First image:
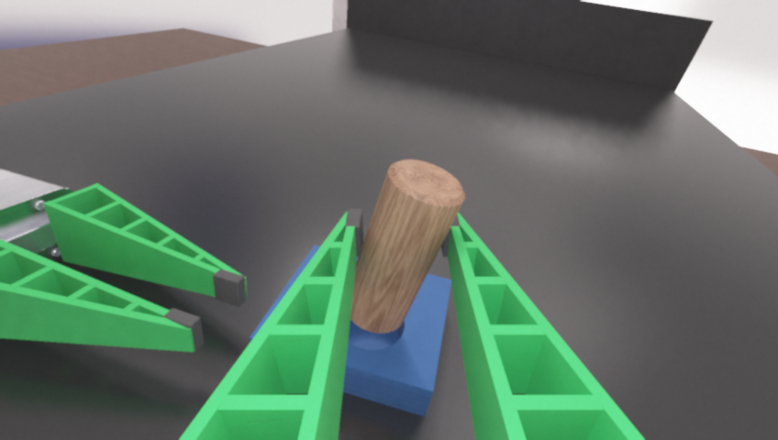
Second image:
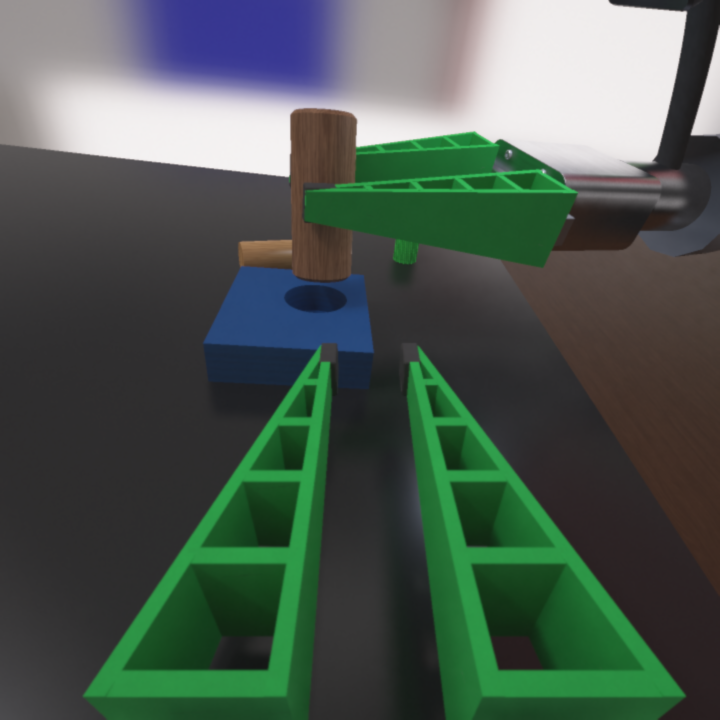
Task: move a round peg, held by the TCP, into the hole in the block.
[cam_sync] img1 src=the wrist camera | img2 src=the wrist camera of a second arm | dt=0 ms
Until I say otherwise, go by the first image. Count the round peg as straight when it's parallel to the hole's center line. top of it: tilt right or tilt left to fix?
left
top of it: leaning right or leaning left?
right
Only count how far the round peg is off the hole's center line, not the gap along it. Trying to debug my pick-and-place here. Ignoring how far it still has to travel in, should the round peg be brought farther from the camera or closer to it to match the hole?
Farther
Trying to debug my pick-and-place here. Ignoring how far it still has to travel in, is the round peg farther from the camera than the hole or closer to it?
Closer
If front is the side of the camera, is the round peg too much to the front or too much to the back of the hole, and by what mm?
Too much to the front, 2.8 mm.
